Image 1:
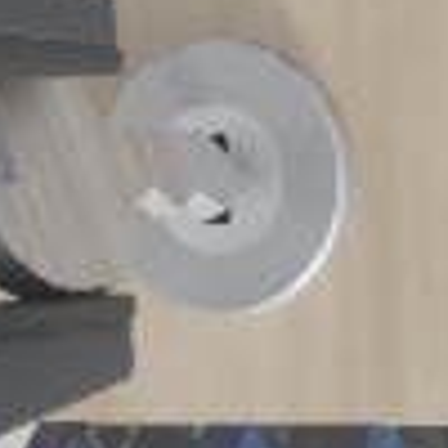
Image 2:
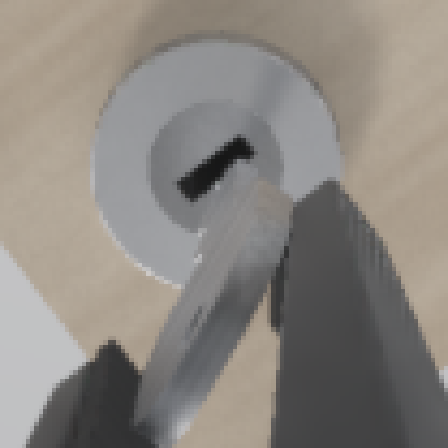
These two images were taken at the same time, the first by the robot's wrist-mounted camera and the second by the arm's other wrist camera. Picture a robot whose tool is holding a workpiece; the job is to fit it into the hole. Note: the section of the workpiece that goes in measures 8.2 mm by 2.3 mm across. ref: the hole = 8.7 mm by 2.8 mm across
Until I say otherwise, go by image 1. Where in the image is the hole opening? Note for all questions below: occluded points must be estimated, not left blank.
x=216, y=179
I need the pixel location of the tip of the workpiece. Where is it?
x=226, y=175
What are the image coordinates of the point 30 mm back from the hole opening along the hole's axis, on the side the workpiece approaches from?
x=46, y=181
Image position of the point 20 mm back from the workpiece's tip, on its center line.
x=111, y=173
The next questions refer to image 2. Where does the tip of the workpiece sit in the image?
x=229, y=189
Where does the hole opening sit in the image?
x=215, y=168
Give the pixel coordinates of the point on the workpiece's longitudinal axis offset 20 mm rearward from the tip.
x=219, y=258
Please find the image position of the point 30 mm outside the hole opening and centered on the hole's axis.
x=202, y=289
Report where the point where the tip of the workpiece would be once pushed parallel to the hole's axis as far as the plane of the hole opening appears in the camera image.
x=229, y=182
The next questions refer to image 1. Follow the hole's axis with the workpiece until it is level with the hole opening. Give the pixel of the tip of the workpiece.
x=235, y=175
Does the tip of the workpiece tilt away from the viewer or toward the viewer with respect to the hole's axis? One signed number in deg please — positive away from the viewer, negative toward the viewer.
-2.3
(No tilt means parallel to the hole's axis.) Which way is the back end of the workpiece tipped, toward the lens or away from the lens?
Away from the lens
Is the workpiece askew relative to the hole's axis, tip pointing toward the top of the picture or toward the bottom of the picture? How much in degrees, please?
0.9° down
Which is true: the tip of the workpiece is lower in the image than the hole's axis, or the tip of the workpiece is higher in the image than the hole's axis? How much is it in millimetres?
0.3 mm higher
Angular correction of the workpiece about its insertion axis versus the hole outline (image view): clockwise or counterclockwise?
clockwise
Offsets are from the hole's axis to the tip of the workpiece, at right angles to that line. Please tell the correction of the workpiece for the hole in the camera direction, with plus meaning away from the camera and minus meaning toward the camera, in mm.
+2.0 mm
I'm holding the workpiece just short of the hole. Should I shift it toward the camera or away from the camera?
I should shift it away from the camera.
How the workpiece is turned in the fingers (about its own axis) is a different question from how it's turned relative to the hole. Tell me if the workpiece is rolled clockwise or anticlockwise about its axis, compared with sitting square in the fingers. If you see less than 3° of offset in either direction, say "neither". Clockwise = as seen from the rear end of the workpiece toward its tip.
anticlockwise
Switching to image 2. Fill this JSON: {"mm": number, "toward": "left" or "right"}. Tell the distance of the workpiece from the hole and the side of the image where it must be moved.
{"mm": 1.6, "toward": "left"}
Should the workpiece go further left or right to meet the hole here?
left
